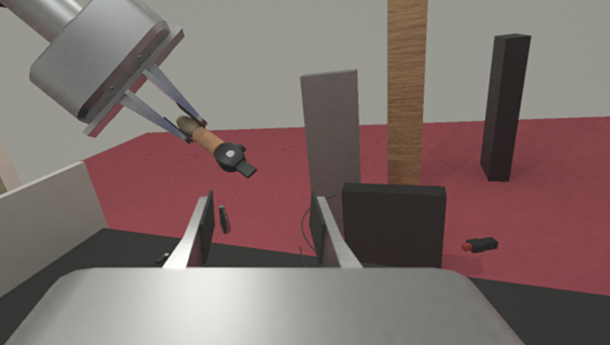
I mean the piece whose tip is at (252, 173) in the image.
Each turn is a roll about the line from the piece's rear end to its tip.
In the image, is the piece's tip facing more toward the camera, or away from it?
toward
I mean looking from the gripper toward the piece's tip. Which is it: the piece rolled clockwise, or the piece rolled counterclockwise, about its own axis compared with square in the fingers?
counterclockwise
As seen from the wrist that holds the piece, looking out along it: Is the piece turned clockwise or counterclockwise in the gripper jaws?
counterclockwise
